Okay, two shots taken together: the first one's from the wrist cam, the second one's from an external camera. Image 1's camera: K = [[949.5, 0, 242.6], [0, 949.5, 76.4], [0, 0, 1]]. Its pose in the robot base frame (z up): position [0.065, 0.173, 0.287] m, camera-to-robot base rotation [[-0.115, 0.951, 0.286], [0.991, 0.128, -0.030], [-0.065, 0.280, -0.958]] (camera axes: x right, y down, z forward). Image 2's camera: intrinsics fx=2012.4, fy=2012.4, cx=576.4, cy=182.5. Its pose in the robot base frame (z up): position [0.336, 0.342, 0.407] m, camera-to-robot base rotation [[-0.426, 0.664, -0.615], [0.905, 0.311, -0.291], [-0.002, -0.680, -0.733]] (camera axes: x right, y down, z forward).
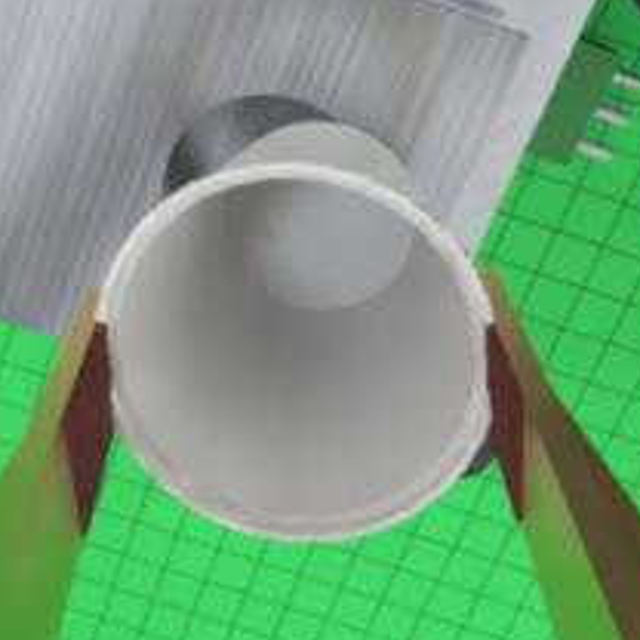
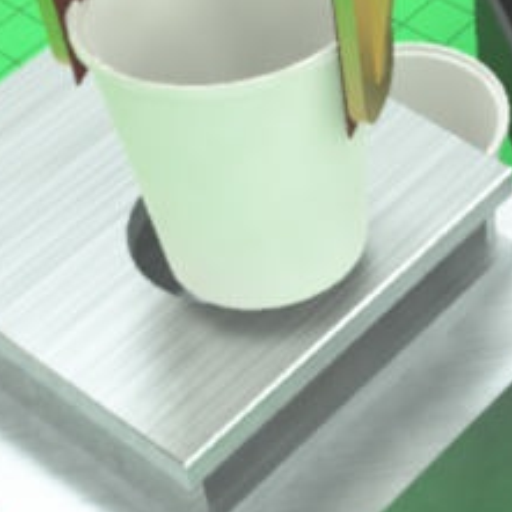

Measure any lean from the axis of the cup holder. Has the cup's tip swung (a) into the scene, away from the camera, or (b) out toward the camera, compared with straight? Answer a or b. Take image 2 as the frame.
b
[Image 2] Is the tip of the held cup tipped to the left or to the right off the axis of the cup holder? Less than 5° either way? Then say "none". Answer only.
none
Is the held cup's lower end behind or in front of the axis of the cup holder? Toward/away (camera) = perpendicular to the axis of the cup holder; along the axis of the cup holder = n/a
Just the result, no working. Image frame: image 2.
In front
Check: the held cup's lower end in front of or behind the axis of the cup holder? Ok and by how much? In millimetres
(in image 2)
In front, 8.3 mm
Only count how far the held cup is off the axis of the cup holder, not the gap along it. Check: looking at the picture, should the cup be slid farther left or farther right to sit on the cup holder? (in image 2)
Farther left
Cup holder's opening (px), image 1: (265, 193)
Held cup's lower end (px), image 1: (318, 218)
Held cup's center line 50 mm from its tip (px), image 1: (294, 341)
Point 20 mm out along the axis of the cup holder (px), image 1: (260, 242)
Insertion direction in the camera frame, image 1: [0.07, -0.28, 0.96]
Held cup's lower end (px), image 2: (267, 240)
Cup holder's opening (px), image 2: (229, 223)
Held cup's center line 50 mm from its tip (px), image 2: (226, 20)
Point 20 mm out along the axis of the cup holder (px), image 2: (215, 149)
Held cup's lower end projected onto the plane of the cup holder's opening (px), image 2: (269, 249)
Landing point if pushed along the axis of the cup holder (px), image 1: (318, 213)
